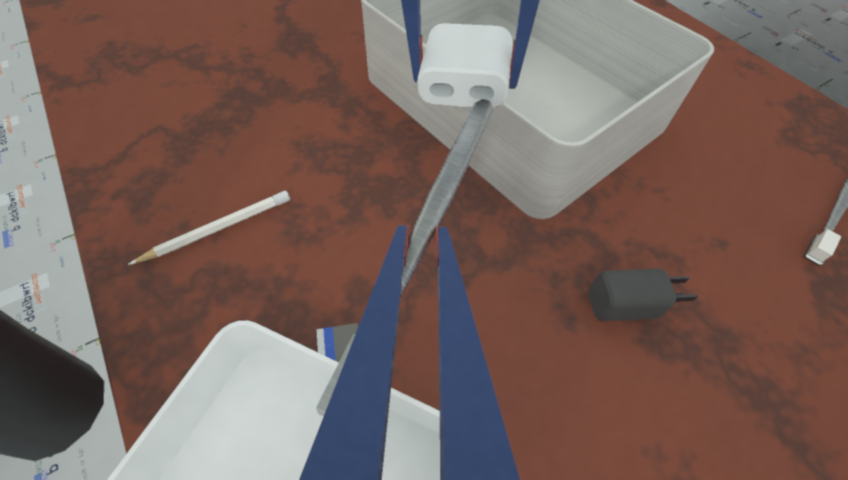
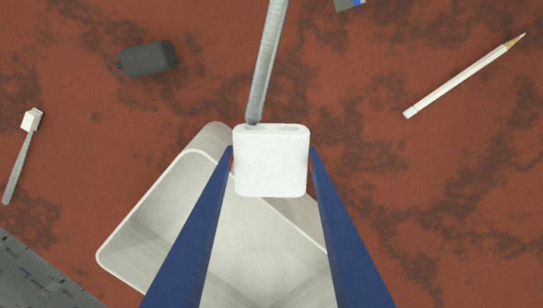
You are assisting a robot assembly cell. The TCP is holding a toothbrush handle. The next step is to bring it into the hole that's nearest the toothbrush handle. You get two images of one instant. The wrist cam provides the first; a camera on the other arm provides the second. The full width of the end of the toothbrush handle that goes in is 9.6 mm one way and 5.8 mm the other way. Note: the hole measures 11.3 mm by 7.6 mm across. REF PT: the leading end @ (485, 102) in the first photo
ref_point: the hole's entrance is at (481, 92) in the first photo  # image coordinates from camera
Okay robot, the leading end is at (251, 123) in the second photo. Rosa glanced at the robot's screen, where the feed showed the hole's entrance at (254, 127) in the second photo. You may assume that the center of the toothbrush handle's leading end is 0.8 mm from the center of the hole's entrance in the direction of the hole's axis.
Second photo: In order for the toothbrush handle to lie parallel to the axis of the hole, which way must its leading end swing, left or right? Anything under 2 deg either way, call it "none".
right

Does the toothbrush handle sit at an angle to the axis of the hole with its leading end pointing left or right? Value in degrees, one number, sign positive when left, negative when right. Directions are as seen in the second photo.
13

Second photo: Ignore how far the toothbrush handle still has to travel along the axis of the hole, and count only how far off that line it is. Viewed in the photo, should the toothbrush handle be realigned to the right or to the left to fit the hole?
Right

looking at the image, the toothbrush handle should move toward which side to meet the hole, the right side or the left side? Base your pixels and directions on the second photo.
the right side

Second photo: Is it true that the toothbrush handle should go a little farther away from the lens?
No
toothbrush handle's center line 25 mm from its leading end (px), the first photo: (468, 138)
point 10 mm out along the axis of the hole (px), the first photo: (479, 107)
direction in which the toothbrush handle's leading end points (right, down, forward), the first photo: [0.37, -0.77, 0.51]
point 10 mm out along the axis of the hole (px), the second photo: (254, 109)
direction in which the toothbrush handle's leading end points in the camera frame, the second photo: [-0.24, 0.89, 0.38]
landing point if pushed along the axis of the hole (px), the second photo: (251, 125)
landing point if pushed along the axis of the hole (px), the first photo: (486, 101)
